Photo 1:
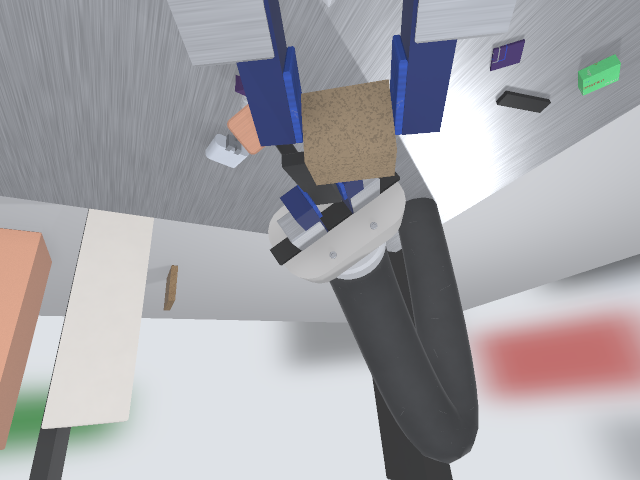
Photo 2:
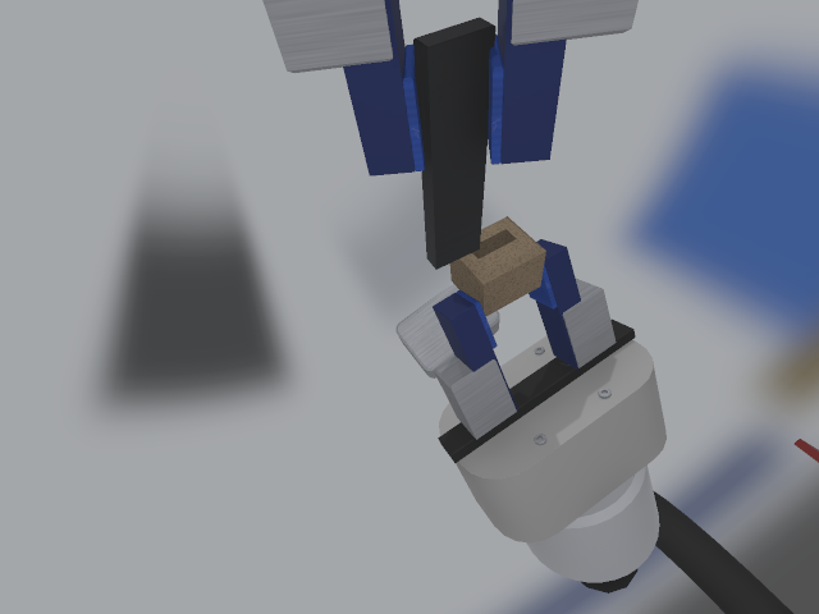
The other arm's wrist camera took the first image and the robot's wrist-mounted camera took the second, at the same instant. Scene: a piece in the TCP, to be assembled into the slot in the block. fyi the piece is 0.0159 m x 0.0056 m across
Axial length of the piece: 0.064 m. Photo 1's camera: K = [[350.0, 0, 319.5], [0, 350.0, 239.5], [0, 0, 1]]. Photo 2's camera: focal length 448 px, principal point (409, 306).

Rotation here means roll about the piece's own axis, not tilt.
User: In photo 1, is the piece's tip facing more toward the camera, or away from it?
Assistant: toward
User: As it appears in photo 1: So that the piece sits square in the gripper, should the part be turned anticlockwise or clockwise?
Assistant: anticlockwise
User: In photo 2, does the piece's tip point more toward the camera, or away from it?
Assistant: away
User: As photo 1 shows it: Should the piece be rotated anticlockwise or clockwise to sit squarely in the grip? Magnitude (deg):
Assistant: 31° anticlockwise
